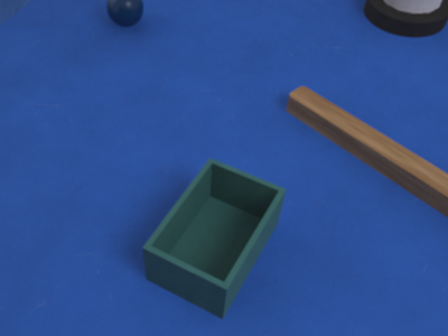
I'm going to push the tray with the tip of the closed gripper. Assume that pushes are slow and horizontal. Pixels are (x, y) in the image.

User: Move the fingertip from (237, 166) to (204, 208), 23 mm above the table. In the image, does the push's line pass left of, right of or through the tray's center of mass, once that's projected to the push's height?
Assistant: Left of it

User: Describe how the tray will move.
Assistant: It slides, and turns counterclockwise by about 25° (seen from above).
